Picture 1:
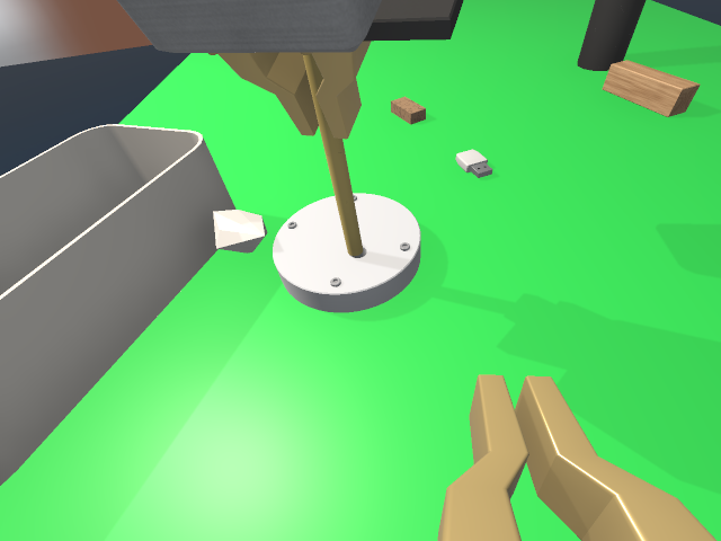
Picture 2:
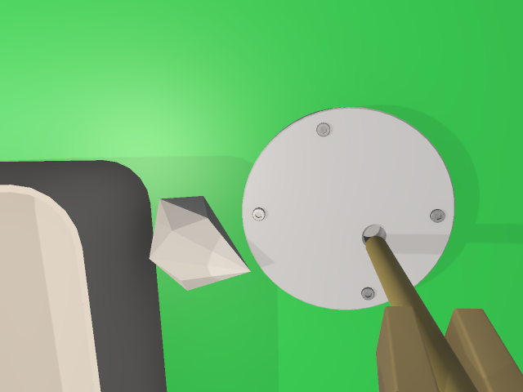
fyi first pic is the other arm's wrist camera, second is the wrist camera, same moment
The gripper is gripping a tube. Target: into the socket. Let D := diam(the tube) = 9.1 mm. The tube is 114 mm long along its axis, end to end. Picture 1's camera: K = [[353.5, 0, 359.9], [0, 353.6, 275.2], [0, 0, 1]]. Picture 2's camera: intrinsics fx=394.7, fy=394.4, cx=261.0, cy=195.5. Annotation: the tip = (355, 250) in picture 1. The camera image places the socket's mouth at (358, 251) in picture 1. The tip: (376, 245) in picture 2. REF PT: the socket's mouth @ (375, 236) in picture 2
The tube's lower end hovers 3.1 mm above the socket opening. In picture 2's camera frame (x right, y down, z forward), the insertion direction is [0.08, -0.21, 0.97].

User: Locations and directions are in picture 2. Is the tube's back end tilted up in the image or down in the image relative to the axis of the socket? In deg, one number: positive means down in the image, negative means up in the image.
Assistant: 0
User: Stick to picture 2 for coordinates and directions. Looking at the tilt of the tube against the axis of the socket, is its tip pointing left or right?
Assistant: Right
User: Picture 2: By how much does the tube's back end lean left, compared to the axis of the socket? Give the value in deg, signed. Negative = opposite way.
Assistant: 2
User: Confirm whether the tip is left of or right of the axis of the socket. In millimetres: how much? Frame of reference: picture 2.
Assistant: 0 mm
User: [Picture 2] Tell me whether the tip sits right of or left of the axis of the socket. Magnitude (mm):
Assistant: 0 mm
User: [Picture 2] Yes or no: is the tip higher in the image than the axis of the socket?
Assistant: No
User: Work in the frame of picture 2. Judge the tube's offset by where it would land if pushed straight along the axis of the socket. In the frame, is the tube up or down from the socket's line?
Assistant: It's down from the line in the frame.
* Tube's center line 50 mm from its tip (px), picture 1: (339, 174)
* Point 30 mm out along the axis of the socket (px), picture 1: (351, 210)
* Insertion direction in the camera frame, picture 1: [0.12, 0.67, 0.73]
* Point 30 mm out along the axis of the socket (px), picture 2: (391, 262)
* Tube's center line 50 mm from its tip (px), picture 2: (403, 297)
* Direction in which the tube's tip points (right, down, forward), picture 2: [0.11, -0.20, 0.97]
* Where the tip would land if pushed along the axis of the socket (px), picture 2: (374, 243)
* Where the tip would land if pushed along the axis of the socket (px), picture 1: (356, 254)
